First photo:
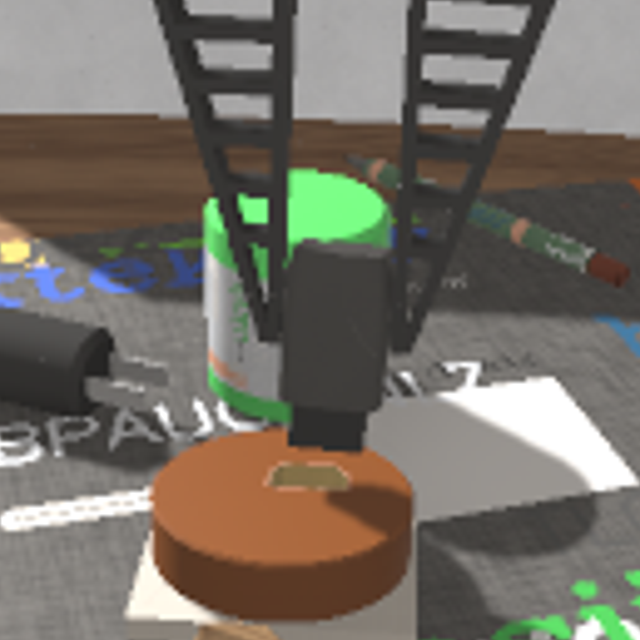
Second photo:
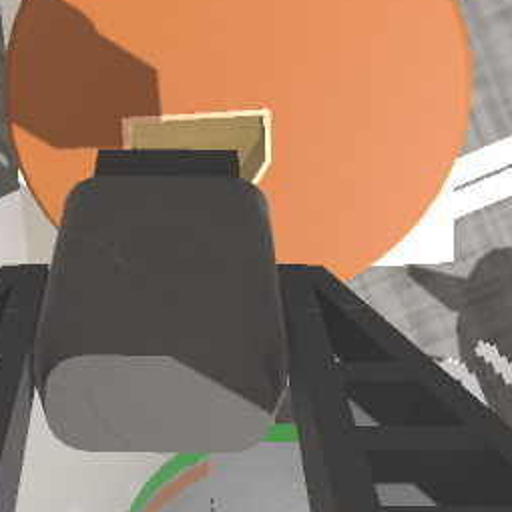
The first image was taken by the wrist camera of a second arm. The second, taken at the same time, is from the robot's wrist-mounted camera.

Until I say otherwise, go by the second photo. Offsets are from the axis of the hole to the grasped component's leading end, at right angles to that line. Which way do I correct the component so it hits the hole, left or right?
right
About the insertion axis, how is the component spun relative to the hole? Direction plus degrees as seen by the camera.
CW 3.6°
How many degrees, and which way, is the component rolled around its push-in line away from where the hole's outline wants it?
3.6° clockwise.
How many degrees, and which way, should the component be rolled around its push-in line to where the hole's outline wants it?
3.6° counterclockwise.
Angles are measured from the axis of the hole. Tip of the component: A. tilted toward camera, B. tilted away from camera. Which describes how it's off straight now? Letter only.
A
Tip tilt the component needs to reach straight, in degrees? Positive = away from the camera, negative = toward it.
+5.5°
